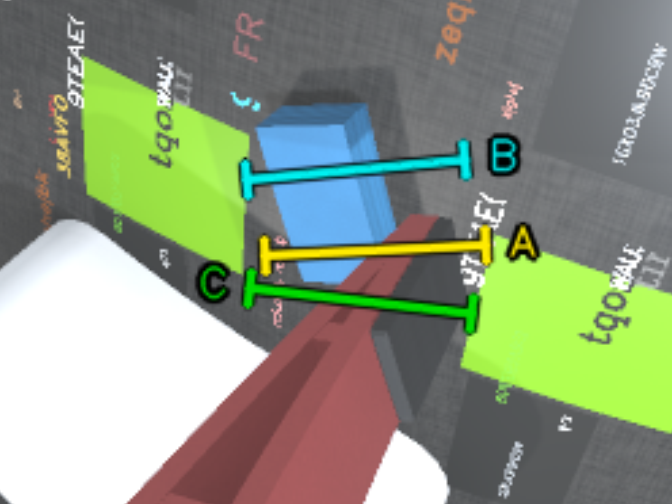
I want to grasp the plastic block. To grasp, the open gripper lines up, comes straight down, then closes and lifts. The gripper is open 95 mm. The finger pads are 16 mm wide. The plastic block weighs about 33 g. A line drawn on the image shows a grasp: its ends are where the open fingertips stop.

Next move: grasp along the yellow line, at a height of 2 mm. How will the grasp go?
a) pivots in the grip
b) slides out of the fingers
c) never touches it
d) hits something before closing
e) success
e
